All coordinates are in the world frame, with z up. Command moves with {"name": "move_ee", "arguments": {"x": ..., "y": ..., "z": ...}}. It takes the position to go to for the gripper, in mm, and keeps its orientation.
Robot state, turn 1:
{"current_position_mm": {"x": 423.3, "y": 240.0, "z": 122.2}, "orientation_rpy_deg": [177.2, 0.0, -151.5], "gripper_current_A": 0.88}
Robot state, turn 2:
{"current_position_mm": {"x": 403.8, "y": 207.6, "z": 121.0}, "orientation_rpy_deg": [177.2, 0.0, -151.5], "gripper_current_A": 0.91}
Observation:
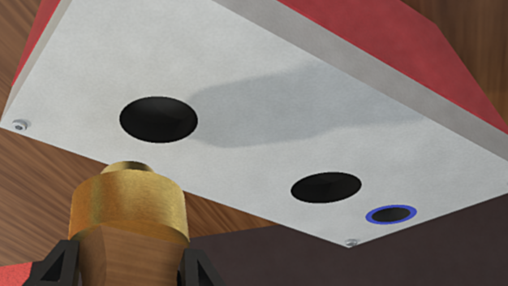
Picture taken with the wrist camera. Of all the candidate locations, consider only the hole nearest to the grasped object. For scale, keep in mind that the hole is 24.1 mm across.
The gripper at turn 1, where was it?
{"x": 423.3, "y": 240.0, "z": 122.2}
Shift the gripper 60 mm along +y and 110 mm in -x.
{"name": "move_ee", "arguments": {"x": 293.8, "y": 267.6, "z": 121.0}}
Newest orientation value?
[177.2, 0.0, -151.5]
